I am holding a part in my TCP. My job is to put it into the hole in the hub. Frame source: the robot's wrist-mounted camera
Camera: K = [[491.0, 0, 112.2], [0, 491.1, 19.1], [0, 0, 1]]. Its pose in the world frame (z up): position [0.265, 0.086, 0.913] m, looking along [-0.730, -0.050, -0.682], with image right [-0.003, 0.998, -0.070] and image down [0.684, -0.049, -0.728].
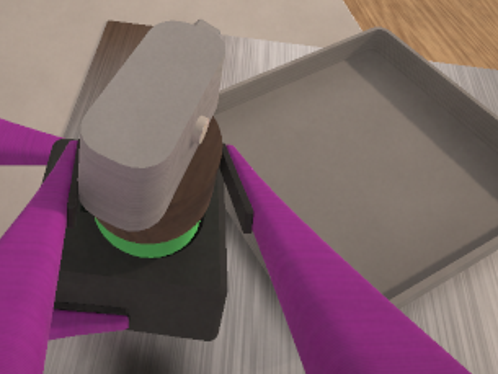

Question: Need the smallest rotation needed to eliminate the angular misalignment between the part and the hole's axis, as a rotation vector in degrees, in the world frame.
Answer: [4, 1, 0]
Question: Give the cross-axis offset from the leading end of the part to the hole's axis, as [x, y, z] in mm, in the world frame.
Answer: [-2.7, 1.5, -0.2]
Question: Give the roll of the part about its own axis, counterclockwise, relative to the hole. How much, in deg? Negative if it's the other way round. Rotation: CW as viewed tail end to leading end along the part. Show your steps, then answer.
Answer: Across its leading end, its midline runs from [95, 182] to [202, 234]
Matched to the hole, that would run from [88, 198] to [205, 215]
So it's rolled about 20° clockwise
So: -20
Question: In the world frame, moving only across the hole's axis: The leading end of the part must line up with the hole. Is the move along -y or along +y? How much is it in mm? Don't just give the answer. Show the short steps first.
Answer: Move right ≈ 1.4 mm, along [0.04, 1.00, -0.01]
Move to the far side ≈ 2.8 mm, along [-1.00, 0.04, -0.07]
y: 1.4 × 1.0 + 2.8 × 0.04 = 1.5 mm
So: +y, 1.5 mm
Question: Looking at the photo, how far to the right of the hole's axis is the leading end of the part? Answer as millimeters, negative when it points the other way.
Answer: -1.4
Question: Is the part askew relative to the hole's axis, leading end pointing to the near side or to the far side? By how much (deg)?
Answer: Near side, 1°
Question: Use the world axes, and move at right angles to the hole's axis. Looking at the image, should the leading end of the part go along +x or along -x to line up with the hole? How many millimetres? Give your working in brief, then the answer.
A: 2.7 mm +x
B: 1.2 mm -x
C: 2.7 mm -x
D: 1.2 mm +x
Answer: Move right ≈ 1.4 mm, along [0.04, 1.00, -0.01]
Move to the far side ≈ 2.8 mm, along [-1.00, 0.04, -0.07]
x: 1.4 × 0.04 + 2.8 × -1.0 = -2.7 mm
So: C
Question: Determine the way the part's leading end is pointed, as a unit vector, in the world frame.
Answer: [0.09, -0.09, -0.99]
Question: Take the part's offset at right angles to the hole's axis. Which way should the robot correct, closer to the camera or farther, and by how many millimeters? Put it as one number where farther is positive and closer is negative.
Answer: +2.8 mm
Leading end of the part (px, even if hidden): [146, 207]
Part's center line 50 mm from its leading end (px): [158, 89]
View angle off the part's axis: 31°
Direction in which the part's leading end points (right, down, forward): [-0.02, 0.79, 0.62]
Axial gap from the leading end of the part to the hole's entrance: 3.6 mm
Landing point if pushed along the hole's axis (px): [146, 213]
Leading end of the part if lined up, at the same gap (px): [151, 198]
